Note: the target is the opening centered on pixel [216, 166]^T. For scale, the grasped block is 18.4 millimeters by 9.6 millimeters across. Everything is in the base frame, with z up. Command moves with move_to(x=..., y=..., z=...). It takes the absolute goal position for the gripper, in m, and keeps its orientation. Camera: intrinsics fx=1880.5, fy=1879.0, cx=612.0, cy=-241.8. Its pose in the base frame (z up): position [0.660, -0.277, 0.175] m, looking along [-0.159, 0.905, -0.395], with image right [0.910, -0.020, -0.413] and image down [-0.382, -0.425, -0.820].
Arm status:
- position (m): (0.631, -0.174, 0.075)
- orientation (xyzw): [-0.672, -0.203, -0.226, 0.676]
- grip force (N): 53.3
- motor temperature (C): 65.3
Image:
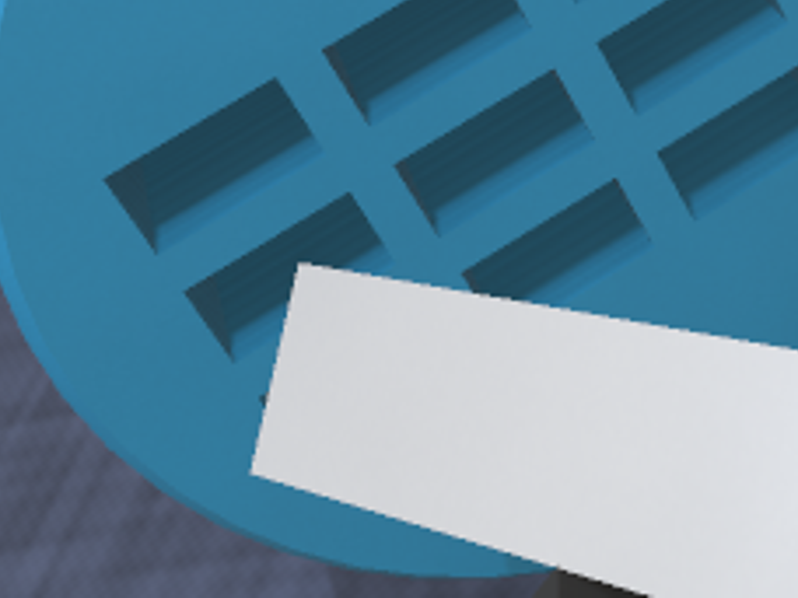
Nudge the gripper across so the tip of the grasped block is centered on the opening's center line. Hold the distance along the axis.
move_to(x=0.631, y=-0.174, z=0.087)
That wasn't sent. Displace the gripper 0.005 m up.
move_to(x=0.631, y=-0.174, z=0.080)
